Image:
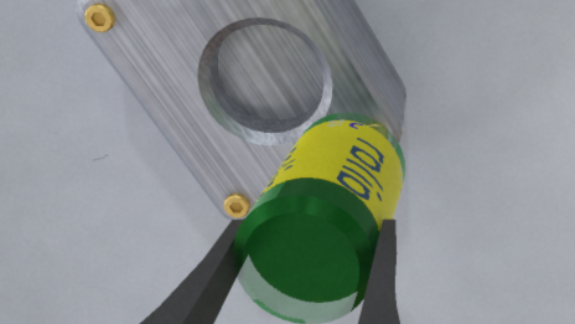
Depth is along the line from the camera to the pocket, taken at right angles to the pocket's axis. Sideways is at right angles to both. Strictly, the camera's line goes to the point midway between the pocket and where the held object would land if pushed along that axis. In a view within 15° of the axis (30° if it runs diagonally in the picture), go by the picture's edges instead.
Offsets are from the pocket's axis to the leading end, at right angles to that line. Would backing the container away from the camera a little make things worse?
Yes

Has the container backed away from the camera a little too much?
Yes

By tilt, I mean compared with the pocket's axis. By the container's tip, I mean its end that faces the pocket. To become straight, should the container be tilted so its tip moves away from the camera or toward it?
It should be tilted so its tip moves toward the camera.

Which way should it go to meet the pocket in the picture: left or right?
Left

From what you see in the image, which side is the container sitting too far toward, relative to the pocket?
The right

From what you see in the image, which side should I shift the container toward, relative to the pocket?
The left

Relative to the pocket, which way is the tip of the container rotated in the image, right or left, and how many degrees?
Right, 5 degrees
